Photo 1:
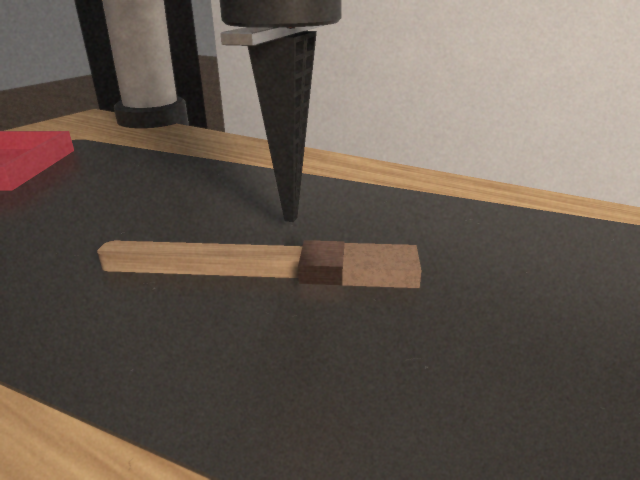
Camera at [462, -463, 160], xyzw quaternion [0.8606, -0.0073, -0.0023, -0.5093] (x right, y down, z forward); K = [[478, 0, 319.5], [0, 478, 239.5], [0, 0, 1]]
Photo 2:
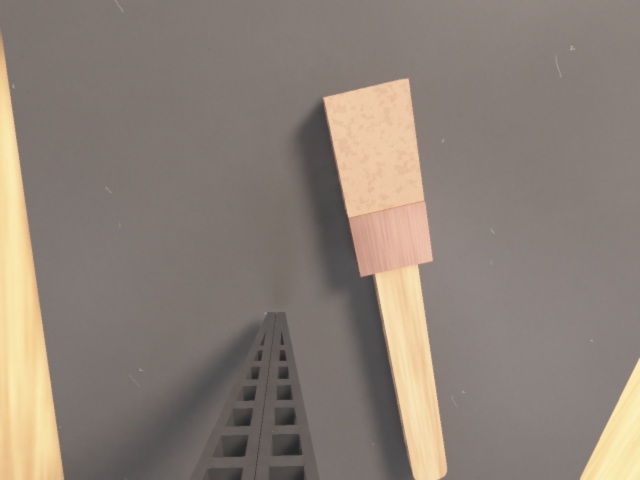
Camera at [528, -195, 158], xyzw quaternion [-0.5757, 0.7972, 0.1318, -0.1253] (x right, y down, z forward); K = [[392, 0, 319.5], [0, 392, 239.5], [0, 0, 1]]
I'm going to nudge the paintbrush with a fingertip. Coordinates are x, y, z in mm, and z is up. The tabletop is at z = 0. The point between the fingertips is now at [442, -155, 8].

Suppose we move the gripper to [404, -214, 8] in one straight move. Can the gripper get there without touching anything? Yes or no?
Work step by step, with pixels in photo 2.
Path of the gripper's tip: [276, 318] to [424, 348]
Height above the table: 8 mm to 8 mm
After 46 mm, a finger hits the paintbrush at [387, 337].
Answer: No

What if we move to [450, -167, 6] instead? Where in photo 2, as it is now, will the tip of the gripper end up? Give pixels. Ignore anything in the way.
[296, 294]

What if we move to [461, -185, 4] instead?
[329, 257]
